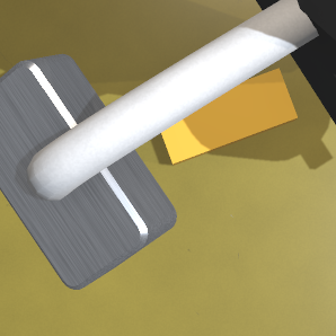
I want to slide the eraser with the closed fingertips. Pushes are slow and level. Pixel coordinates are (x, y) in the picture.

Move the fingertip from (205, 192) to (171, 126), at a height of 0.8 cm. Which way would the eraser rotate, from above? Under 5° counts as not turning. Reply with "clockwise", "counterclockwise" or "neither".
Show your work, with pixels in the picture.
In the picture, it goes mostly up.
The center of mass is at (225, 117).
The push's line passes left of the center of mass.
Pushing up, left of the center of mass, turns it clockwise.
Answer: clockwise
